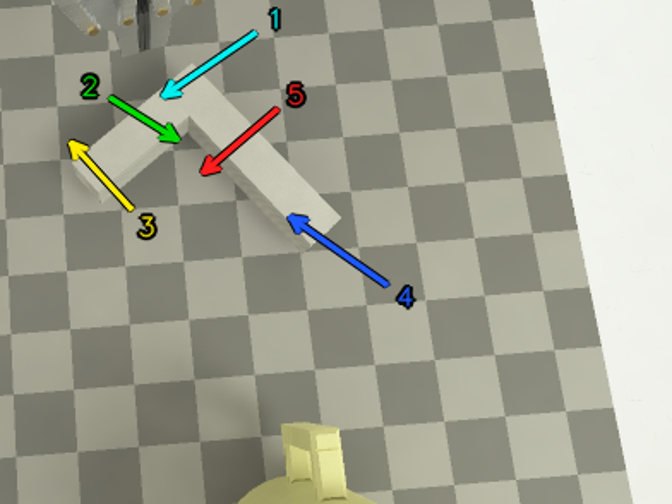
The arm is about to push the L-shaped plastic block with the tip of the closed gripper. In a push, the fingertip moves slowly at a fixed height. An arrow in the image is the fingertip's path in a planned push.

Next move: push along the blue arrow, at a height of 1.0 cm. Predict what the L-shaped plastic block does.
It slides along with almost no turn.
